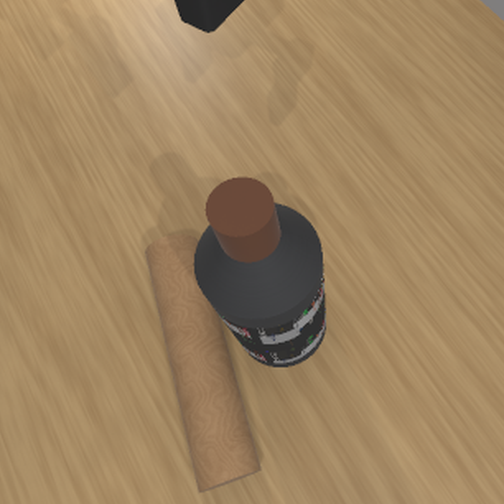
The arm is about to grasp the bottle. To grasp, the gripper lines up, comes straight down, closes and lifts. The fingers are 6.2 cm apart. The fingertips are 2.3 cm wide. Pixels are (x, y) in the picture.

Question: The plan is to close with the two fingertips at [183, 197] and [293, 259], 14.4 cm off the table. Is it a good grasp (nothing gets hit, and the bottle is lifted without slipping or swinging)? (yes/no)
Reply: yes
